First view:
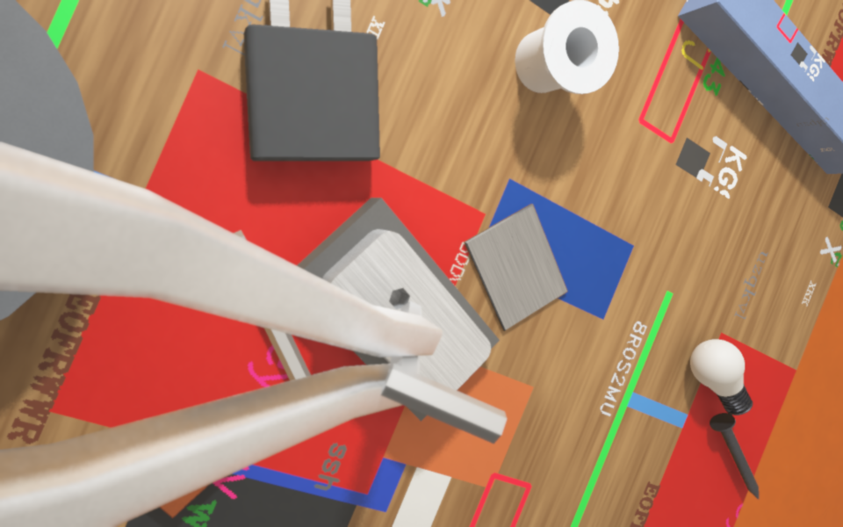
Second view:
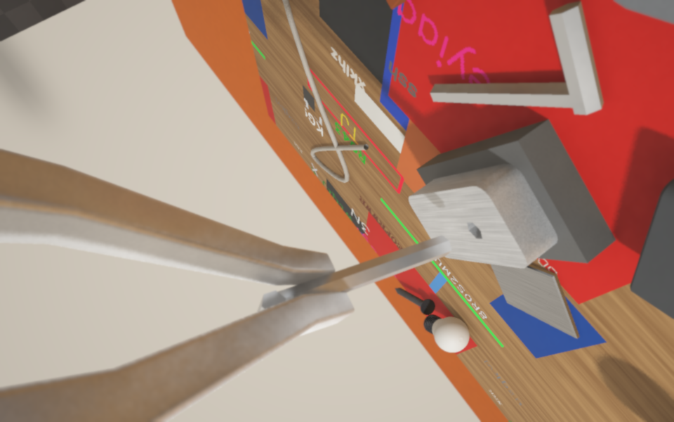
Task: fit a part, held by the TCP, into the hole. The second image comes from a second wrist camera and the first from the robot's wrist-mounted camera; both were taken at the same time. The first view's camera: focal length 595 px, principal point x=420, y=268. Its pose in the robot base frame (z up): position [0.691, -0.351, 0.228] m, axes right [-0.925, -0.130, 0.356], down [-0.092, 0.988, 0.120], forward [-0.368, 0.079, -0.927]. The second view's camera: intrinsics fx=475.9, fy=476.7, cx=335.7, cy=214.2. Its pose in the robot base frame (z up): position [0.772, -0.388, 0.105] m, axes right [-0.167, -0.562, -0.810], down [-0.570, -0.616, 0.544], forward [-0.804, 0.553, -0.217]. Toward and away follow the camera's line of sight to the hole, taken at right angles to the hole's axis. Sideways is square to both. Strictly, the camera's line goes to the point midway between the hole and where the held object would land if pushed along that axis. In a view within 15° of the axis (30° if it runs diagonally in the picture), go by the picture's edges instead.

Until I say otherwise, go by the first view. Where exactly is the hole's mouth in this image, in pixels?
x=399, y=298
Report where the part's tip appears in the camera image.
x=411, y=311
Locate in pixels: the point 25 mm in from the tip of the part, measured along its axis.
x=409, y=332
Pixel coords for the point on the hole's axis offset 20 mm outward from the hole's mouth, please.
x=419, y=308
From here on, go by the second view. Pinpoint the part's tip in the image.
x=445, y=245
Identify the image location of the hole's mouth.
x=474, y=230
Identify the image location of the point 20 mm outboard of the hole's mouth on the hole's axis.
x=433, y=261
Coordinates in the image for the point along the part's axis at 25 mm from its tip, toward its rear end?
x=390, y=264
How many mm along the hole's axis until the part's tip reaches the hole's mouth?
12.0 mm
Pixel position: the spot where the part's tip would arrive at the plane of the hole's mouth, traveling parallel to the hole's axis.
x=469, y=227
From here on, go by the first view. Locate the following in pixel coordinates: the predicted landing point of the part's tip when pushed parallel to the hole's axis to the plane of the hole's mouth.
x=400, y=305
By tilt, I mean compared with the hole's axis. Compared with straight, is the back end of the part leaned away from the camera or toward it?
Toward the camera
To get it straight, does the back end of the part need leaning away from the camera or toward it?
Away from the camera
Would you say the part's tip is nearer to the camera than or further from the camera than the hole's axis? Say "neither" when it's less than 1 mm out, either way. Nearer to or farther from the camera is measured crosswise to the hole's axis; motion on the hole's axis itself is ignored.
Further
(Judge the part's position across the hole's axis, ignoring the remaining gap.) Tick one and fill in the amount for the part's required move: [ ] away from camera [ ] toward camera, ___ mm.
Toward camera, 1.4 mm
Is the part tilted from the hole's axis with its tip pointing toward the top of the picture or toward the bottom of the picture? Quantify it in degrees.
Up, 13°
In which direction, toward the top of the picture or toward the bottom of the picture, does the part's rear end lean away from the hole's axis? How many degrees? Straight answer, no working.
Down, 13°
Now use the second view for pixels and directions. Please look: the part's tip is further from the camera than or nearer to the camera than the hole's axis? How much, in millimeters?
Further, 1.4 mm
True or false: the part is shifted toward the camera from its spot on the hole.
False
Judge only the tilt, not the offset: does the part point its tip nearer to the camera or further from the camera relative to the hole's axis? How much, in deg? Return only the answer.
Further, 18°
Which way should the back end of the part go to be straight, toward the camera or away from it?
Away from the camera, by 18°.
